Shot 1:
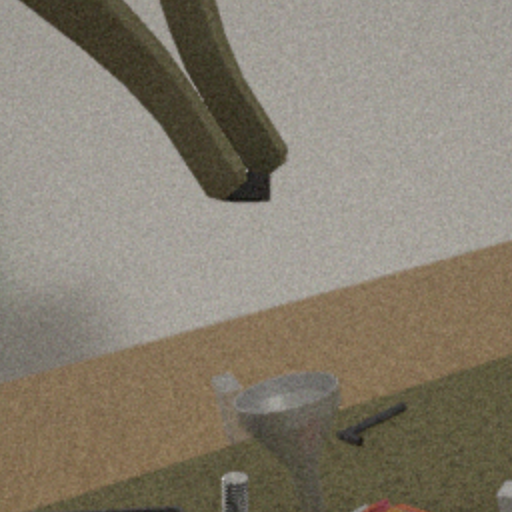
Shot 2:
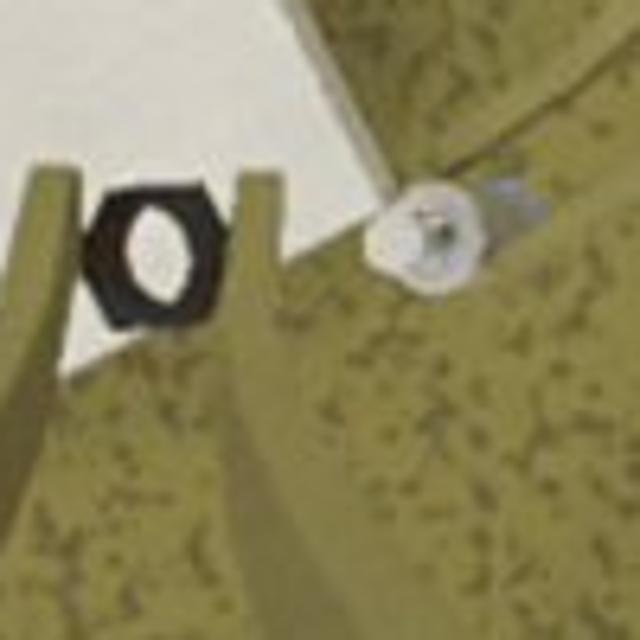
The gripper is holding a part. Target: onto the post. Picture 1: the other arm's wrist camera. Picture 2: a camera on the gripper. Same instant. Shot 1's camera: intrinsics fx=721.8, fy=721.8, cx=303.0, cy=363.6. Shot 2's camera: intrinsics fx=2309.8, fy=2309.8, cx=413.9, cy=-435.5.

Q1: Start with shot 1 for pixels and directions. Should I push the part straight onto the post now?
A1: No. Tilt the part's tail end 7° toward the viewer, pivoting on its leading end. Move the part 0.002 m to the left and 0.001 m toward the viewer. Then push it straight on.
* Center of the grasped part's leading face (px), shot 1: [243, 201]
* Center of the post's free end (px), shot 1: [235, 477]
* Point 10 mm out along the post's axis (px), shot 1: [235, 435]
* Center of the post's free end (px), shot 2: [391, 241]
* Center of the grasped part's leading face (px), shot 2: [172, 250]
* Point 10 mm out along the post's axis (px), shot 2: [365, 244]
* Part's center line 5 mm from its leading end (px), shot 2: [143, 259]
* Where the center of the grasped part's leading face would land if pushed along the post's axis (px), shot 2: [376, 231]
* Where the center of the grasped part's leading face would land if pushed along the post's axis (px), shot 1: [242, 475]

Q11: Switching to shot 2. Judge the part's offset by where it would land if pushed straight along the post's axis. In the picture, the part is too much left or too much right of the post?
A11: Too much left

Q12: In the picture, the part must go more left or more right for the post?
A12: More right
